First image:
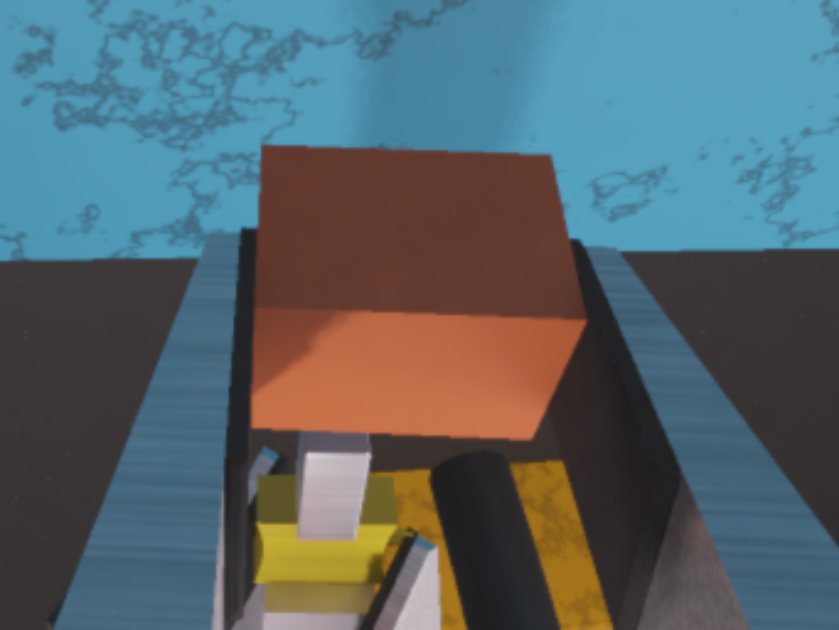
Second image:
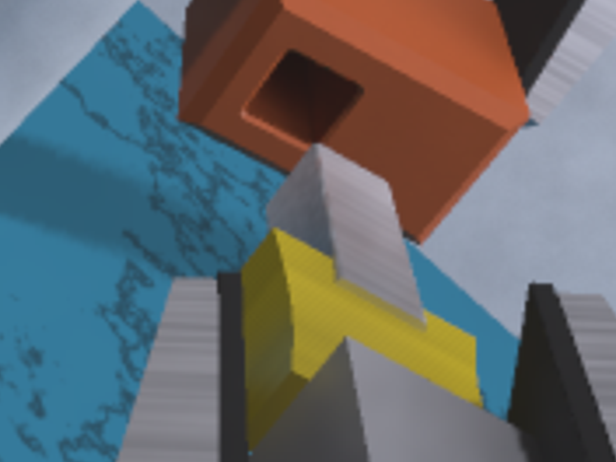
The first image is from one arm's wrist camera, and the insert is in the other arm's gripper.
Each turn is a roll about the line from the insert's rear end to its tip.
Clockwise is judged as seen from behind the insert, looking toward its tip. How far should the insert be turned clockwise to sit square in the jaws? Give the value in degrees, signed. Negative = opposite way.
-30
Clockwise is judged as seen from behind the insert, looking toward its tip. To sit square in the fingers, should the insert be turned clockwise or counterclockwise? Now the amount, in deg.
30° counterclockwise
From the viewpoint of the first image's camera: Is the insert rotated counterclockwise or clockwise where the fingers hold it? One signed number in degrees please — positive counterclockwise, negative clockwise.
30
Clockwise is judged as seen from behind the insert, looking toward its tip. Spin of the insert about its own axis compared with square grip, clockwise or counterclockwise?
clockwise
